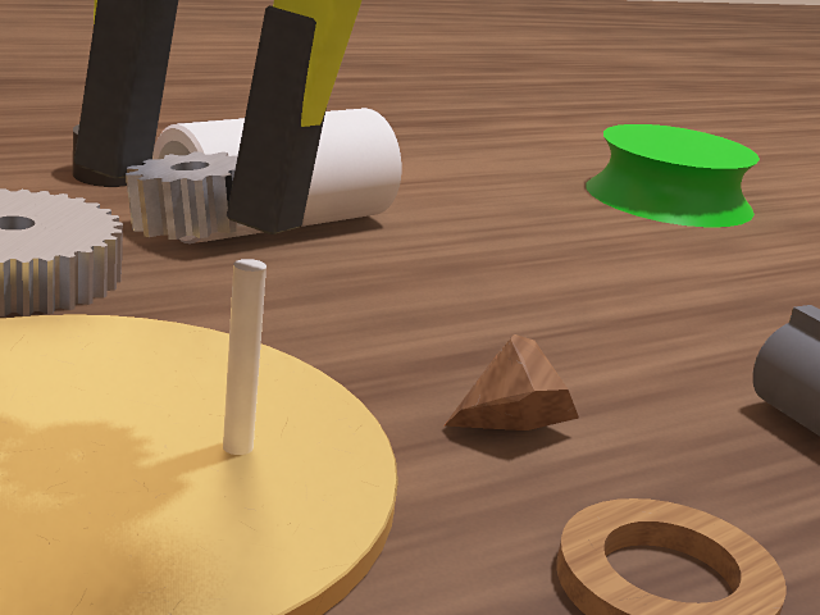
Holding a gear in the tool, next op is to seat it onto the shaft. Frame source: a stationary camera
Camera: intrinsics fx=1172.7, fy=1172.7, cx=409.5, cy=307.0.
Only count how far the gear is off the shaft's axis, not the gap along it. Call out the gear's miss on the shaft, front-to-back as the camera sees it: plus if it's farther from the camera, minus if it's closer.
+6.1 mm
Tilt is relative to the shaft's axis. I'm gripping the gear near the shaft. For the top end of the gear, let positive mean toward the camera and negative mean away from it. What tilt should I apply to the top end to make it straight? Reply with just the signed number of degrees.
4
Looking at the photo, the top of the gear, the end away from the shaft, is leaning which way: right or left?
left
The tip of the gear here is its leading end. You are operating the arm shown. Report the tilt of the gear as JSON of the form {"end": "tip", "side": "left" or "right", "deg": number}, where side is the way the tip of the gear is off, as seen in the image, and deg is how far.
{"end": "tip", "side": "right", "deg": 8}
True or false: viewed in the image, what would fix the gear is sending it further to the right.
True
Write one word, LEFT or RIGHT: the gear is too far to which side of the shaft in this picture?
LEFT
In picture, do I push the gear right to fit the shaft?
Yes
